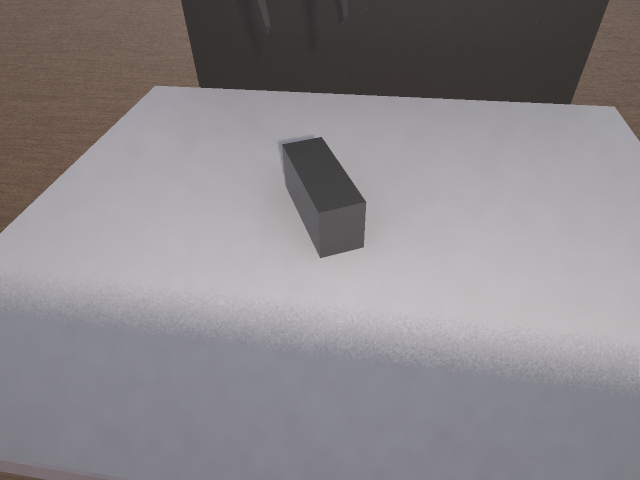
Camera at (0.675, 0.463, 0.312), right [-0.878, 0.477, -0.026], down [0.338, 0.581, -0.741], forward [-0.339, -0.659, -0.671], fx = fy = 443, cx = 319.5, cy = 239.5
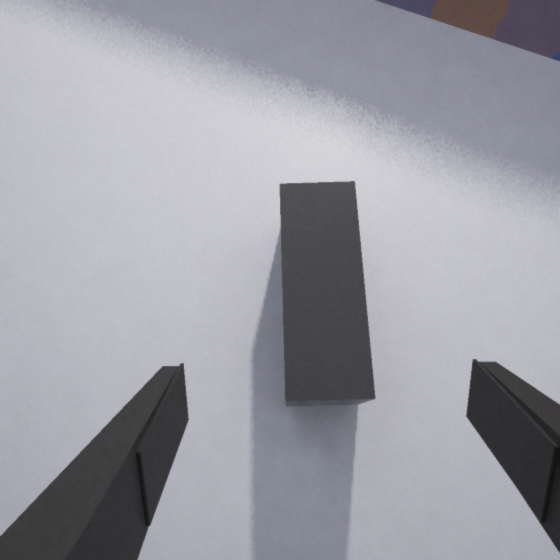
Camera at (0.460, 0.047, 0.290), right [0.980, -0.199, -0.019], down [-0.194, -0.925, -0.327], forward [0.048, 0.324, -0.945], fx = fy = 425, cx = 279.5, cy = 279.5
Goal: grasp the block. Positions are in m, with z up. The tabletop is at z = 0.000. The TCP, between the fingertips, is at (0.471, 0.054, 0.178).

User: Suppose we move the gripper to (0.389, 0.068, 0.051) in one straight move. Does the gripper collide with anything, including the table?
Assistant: No

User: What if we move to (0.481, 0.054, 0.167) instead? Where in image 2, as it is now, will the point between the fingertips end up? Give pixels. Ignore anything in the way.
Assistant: (358, 385)

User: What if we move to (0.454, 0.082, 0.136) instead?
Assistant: (253, 333)

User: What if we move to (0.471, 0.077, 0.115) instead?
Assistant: (300, 345)

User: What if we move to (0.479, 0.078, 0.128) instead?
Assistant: (321, 334)

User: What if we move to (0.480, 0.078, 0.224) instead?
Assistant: (366, 217)

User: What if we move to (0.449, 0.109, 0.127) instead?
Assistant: (231, 274)

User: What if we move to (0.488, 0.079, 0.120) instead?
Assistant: (339, 330)

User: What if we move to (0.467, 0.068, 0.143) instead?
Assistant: (296, 359)
